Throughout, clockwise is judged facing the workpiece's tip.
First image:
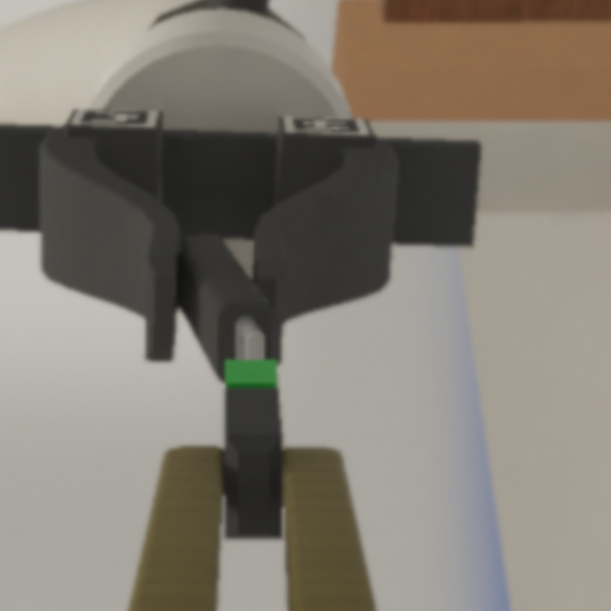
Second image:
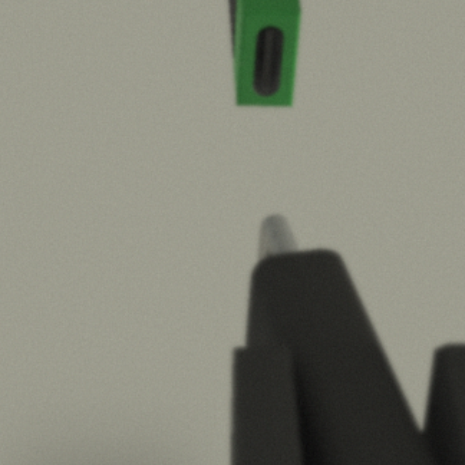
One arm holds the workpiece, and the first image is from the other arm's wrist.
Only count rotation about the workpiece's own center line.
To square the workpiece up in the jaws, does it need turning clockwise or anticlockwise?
Clockwise
